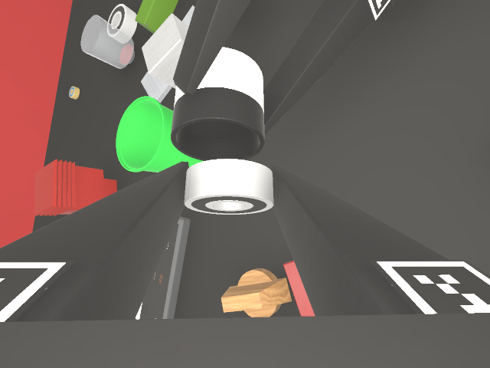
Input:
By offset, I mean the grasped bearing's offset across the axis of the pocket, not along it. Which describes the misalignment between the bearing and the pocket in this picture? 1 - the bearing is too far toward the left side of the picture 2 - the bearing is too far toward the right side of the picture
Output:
2
